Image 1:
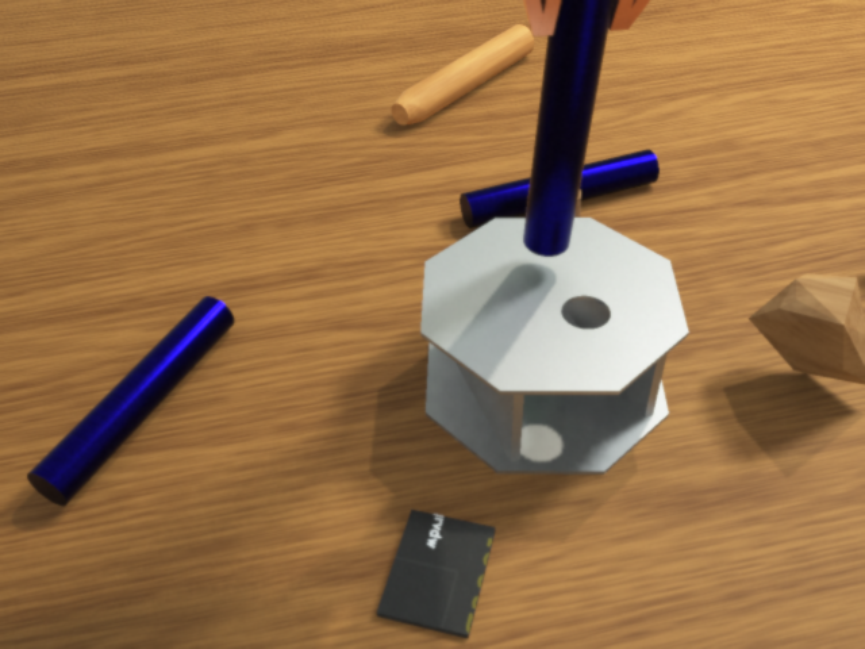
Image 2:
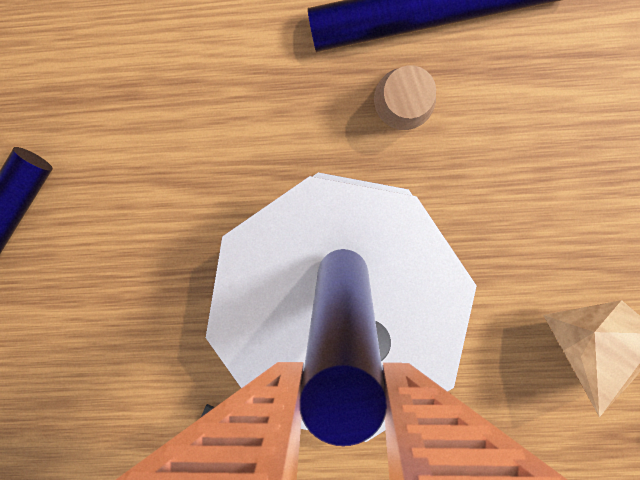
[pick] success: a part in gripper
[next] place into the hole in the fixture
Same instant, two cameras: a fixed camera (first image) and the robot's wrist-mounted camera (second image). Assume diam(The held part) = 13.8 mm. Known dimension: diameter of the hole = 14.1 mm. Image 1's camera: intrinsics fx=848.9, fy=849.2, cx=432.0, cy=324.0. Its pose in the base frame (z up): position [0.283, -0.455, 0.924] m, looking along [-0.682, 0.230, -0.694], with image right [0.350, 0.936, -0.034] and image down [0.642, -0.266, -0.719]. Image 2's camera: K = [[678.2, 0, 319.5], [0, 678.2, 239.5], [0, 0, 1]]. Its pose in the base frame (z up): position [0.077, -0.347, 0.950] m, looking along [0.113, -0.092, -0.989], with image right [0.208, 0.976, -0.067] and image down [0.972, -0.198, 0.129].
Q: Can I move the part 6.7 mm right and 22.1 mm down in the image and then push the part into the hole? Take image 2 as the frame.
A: Not yet. Swing the part's rear end 5° up in the image, pivoting on its tip. Then make that move, and push it straight in.
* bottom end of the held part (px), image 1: (546, 240)
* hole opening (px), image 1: (586, 312)
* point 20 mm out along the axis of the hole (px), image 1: (592, 257)
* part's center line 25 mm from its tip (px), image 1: (556, 173)
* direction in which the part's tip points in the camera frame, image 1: [-0.01, 0.66, 0.75]
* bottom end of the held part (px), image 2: (343, 273)
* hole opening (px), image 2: (366, 342)
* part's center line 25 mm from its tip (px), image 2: (343, 301)
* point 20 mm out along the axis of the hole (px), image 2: (366, 363)
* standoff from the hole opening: 9.8 mm
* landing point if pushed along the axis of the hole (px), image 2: (344, 267)
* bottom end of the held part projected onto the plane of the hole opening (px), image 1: (544, 265)

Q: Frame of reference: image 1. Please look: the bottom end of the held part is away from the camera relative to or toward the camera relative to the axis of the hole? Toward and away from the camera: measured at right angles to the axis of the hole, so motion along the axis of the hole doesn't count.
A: away
